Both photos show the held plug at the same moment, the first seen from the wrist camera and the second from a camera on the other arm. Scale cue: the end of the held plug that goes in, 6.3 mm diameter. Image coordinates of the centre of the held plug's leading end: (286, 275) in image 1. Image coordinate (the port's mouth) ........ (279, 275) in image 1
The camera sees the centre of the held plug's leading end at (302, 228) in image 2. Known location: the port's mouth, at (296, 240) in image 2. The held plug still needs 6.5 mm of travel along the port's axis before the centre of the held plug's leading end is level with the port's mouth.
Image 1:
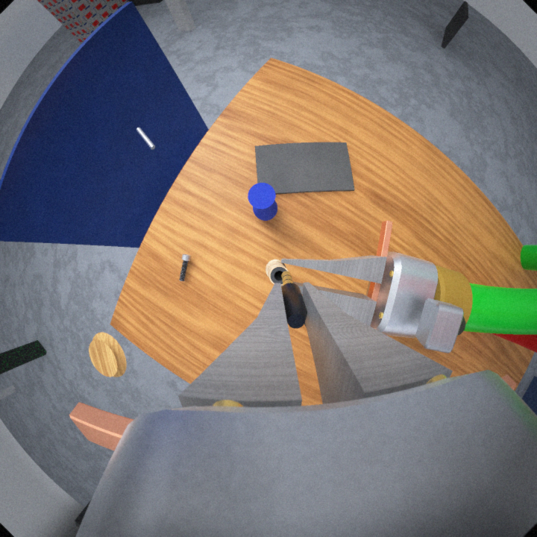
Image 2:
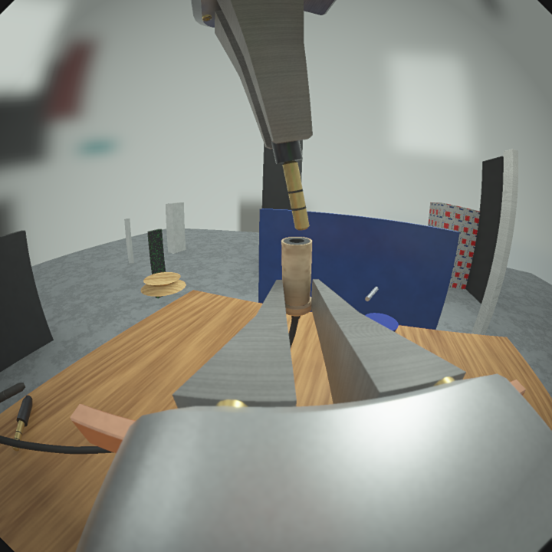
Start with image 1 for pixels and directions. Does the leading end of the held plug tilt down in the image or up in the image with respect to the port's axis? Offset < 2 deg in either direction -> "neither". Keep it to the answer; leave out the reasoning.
up
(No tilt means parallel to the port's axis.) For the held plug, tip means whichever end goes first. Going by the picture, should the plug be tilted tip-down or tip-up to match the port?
tip-down
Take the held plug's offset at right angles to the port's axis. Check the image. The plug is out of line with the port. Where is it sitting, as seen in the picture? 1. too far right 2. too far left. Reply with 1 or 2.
1
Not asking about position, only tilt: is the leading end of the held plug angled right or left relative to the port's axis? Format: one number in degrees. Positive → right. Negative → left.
2
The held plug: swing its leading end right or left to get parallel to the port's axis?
left
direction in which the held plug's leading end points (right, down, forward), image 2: [0.20, 0.89, 0.41]
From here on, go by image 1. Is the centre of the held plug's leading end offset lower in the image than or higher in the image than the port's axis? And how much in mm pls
1.5 mm higher
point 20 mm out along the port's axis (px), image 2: (296, 197)
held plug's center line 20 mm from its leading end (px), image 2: (294, 184)
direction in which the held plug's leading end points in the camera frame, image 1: [0.00, -0.29, 0.96]
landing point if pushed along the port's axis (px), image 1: (285, 273)
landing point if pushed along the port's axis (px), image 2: (302, 243)
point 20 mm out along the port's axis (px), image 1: (282, 280)
